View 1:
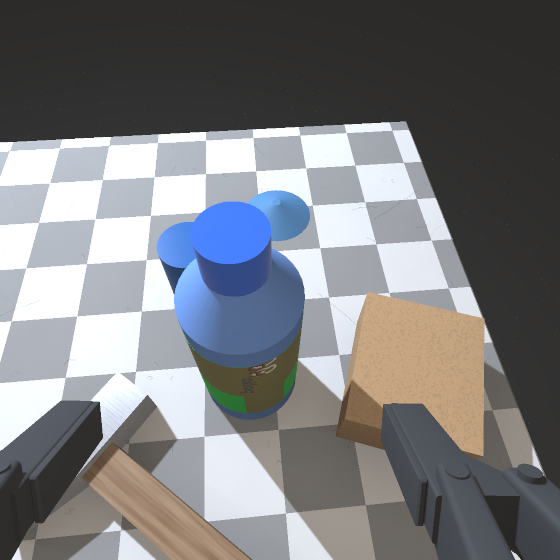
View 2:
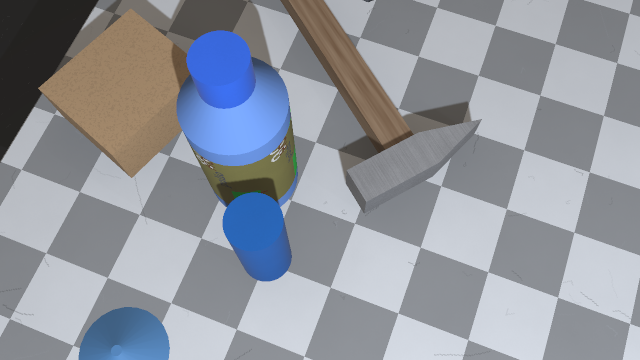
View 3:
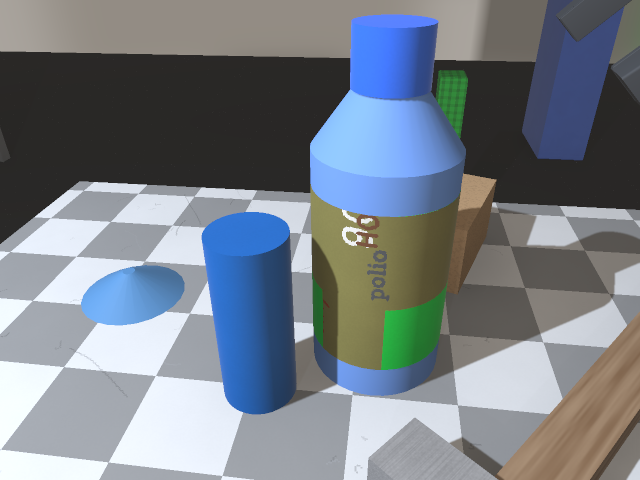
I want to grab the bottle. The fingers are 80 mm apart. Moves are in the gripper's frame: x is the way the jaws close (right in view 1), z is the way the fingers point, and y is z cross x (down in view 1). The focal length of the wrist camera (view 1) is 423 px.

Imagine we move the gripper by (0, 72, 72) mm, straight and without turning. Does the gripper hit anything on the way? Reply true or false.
false
